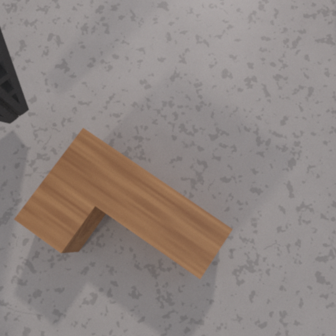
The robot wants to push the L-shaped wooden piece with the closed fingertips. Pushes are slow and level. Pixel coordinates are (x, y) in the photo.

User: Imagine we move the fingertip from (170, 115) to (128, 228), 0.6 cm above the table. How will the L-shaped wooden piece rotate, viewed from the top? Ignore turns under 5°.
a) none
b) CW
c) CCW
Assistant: b
